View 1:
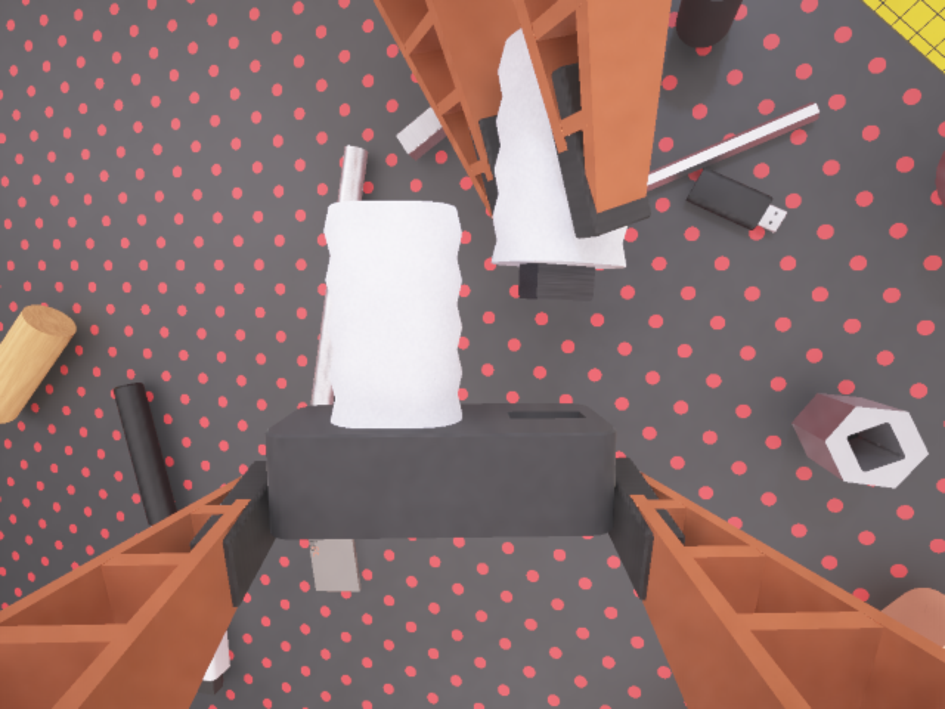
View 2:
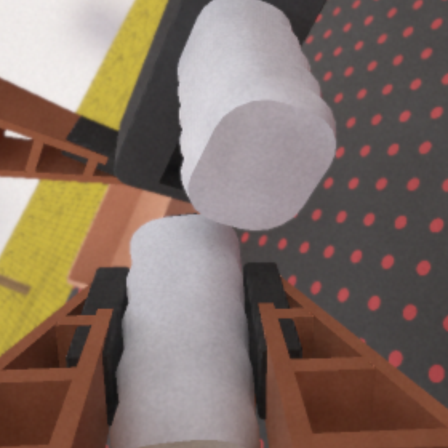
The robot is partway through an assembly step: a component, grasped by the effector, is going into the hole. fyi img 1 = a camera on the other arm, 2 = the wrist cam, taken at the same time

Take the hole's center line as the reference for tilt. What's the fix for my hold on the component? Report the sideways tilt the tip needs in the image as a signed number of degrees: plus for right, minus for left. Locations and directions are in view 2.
-2°
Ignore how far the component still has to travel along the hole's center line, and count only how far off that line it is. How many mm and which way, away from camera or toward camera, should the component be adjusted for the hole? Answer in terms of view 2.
2.7 mm toward the camera.
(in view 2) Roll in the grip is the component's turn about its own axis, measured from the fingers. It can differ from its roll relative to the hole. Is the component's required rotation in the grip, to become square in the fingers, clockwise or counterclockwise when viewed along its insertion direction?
Clockwise
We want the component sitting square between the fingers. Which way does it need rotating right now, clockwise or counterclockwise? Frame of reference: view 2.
It needs rotating clockwise, by 6°.
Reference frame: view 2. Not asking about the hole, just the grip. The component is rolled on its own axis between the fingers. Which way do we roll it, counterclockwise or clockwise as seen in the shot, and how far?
Clockwise, 6°
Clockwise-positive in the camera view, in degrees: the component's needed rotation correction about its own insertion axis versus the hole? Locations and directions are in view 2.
29°
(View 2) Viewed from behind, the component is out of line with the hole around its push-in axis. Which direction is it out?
Counterclockwise
